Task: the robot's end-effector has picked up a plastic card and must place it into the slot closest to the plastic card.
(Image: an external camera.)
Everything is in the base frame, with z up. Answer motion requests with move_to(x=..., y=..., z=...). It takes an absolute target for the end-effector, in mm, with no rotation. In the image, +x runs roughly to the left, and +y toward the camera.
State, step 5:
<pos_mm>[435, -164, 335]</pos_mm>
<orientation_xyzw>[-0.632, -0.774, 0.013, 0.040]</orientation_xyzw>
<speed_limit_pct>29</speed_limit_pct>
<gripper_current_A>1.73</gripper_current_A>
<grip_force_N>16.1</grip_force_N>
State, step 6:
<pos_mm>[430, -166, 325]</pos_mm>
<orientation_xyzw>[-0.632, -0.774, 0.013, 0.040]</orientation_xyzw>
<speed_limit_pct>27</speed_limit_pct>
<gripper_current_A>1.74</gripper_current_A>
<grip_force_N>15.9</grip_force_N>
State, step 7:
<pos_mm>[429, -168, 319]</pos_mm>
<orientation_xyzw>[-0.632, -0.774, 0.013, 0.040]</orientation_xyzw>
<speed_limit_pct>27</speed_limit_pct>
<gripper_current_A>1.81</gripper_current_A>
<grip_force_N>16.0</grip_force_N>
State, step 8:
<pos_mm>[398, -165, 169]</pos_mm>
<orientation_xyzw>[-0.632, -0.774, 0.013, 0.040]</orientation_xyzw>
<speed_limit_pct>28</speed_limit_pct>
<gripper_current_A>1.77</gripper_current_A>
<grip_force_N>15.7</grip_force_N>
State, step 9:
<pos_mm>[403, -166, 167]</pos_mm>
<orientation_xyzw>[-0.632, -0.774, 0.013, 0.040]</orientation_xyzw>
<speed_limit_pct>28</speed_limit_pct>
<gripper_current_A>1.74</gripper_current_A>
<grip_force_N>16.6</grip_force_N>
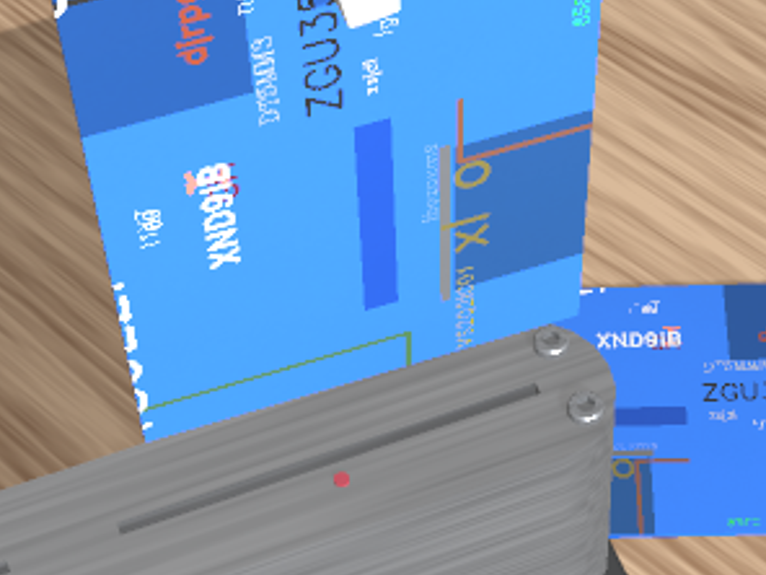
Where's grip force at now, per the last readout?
16.6 N

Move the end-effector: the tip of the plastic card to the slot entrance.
move_to(x=408, y=-165, z=153)

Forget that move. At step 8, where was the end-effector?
[398, -165, 169]

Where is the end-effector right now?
[403, -166, 167]

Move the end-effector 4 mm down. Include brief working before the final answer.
Now at [403, -166, 167]
Move by [0, 0, -4]
x: 403 + 0 = 403
y: -166 + 0 = -166
z: 167 - 4 = 163
Answer: move_to(x=403, y=-166, z=163)
